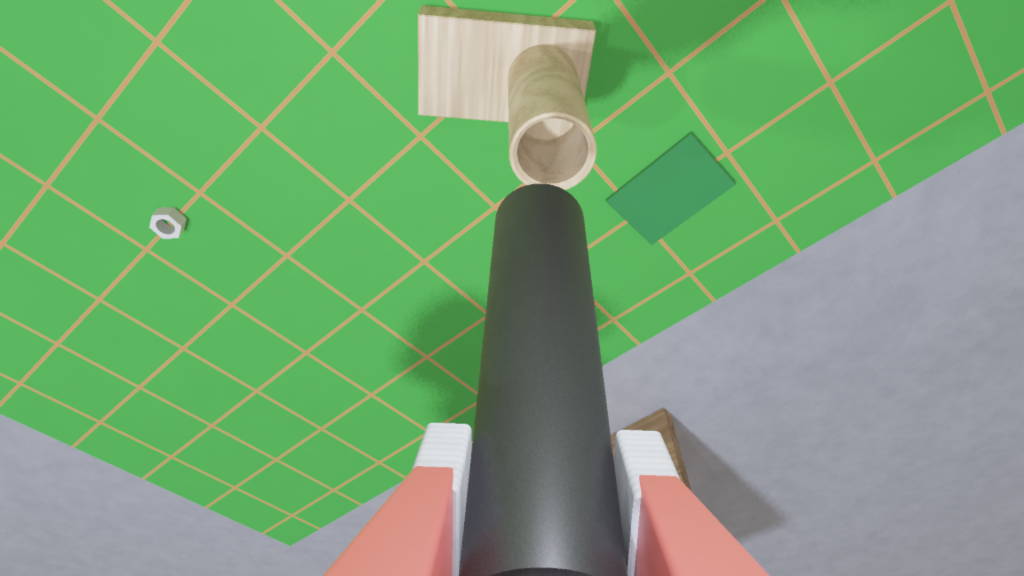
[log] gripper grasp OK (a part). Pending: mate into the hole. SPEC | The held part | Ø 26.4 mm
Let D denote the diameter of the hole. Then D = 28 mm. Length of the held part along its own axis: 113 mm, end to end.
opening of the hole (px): (552, 154)
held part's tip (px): (539, 223)
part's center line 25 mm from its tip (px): (539, 272)
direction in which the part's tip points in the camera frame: [0.03, -0.60, 0.80]
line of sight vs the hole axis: 27.3°
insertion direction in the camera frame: [-0.01, -0.63, 0.78]
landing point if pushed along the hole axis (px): (531, 126)
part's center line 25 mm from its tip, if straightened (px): (544, 275)

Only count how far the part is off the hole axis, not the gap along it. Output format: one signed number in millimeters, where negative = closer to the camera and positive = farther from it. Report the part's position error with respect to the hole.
-12.6

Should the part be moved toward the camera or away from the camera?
away from the camera

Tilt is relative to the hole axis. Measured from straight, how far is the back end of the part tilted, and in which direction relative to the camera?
2.6°, toward the camera

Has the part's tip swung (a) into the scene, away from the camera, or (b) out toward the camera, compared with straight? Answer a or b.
a
